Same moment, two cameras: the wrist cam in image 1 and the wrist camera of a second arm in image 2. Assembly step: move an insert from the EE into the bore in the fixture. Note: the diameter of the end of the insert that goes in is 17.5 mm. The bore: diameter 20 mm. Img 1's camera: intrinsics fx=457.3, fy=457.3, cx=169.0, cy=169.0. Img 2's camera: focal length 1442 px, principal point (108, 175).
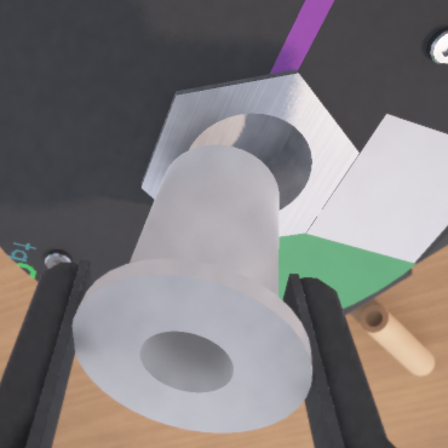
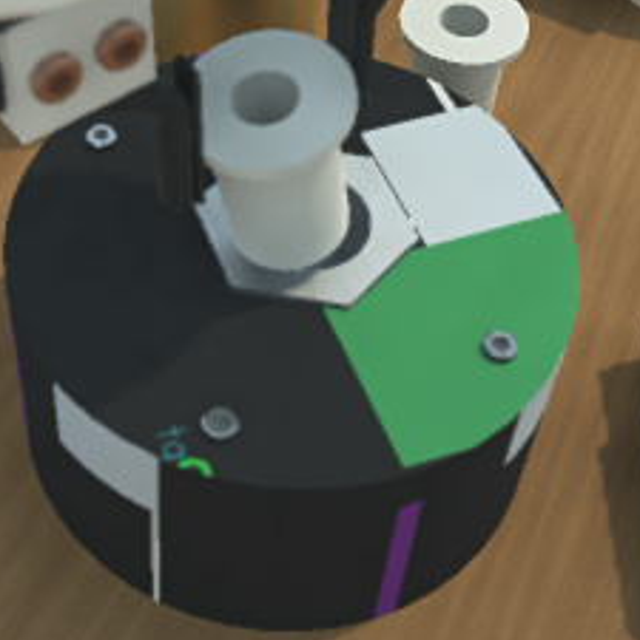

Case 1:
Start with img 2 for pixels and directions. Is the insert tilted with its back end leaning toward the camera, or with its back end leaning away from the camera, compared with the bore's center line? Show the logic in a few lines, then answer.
If it were straight, the insert would be seen about 41° from end-on
It's seen about 35° from end-on
Its back end leans 41 - 35 = 6° toward the camera, so its tip points away from the camera
Answer: Toward
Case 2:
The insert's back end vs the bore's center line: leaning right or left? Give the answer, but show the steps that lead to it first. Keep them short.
Tip at (288, 219)
20 mm back along its center line: (272, 137)
If it were straight, that would be at (297, 124)
The difference has a component of 23.4 px left
At about 7.42 px/mm, that's 23.4 / 7.42 = 3.2 mm
Its back end leans asin(3.2 / 20) = 9° that way, so its tip points right
Answer: Left
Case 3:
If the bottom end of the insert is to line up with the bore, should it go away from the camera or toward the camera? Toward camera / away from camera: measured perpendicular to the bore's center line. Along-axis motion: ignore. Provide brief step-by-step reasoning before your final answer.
Img 2: tip at (288, 219), bore at (304, 219)
Img 1: tip at (219, 196), bore at (247, 170)
Let g be the gap along the axis, d the offset away from img 2's camera, and s the offset to the right in img 2
s ≈ -2.4 mm
In img 2 it looks -0.2 mm out along the axis: 0.65 g + 0.76 d + 0.01 s = -0.2
In img 1 it looks 2.7 mm out along the axis: 0.57 g - 0.4 d + 0.72 s = 2.7
Solving: g = 4.8 mm, d = -4.3 mm
Answer: Away
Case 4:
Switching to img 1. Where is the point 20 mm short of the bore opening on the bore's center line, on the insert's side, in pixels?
(270, 264)
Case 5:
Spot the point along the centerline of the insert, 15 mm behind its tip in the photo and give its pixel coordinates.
(205, 266)
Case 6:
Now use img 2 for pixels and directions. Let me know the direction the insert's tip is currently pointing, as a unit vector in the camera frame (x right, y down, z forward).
[0.21, 0.58, 0.78]
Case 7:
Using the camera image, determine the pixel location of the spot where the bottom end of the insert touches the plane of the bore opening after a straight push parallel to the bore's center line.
(286, 239)
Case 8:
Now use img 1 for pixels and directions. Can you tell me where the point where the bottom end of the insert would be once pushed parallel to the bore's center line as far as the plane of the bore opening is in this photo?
(216, 178)
